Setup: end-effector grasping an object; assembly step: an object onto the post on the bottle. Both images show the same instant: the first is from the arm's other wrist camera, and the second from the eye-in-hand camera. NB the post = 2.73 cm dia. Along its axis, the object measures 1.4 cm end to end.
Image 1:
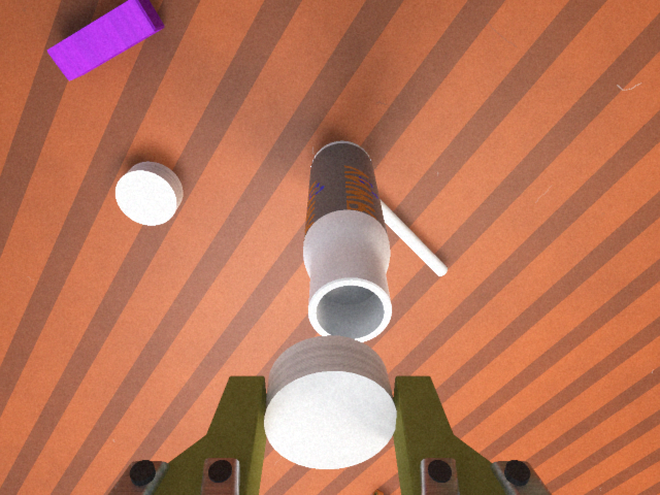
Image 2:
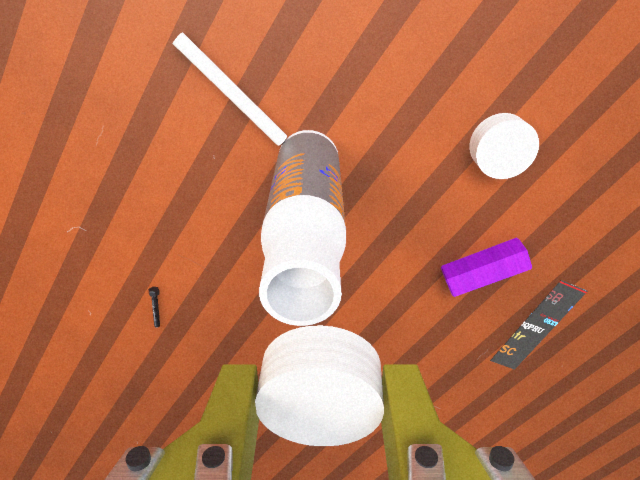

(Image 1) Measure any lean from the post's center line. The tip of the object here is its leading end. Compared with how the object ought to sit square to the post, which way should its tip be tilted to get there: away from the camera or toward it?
Toward it

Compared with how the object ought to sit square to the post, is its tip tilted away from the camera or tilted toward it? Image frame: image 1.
Away from the camera

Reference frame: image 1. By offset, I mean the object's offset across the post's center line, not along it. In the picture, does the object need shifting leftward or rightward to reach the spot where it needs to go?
It needs shifting rightward.

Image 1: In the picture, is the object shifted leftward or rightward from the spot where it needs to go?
It's shifted leftward.

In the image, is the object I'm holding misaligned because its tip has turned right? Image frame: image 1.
No

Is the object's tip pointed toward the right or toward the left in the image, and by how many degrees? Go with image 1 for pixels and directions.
Toward the left, 3°

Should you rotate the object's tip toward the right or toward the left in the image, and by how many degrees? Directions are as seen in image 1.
Toward the right, 3°

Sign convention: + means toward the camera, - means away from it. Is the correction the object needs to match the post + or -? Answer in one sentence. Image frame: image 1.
The correction is -.

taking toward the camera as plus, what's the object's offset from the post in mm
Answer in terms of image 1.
+1 mm

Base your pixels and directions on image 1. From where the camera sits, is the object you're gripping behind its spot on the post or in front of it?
In front
